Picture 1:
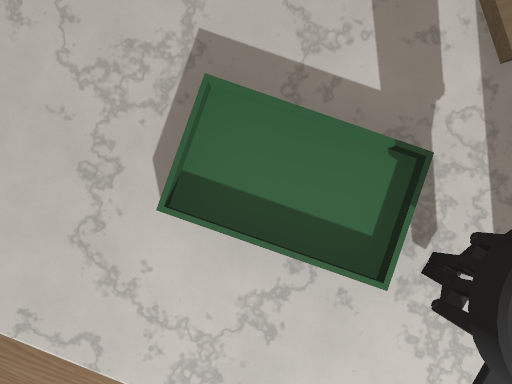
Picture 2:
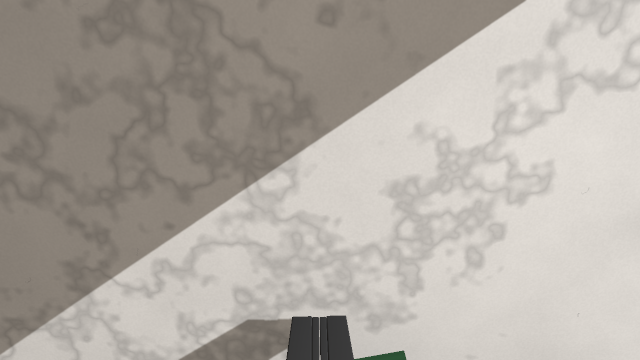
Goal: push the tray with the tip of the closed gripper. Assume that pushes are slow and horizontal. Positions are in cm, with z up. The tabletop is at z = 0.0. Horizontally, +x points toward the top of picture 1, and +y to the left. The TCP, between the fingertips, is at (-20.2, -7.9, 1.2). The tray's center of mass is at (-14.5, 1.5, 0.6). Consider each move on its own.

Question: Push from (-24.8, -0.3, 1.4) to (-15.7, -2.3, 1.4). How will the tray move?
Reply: It slides, and turns counterclockwise by about 25° (seen from above).

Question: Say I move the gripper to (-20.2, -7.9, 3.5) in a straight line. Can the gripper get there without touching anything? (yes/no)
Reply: yes

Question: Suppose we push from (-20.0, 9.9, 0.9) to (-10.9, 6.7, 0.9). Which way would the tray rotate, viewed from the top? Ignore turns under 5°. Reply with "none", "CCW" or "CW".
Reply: CW
